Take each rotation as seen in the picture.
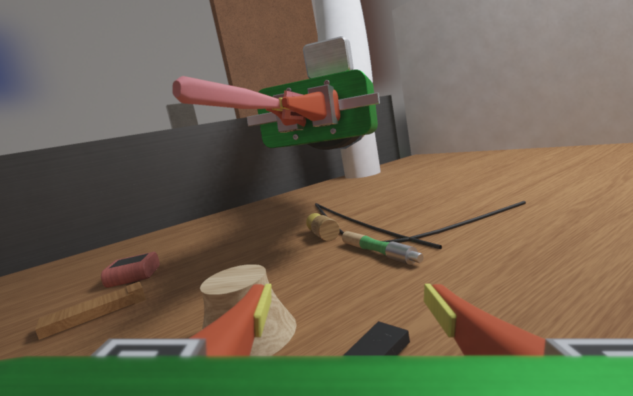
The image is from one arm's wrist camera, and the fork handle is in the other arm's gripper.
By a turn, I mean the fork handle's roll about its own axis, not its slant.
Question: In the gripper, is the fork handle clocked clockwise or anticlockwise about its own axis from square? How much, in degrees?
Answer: 16° clockwise

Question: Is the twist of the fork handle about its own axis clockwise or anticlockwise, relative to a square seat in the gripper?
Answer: clockwise

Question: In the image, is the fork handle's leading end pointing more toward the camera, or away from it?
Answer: toward
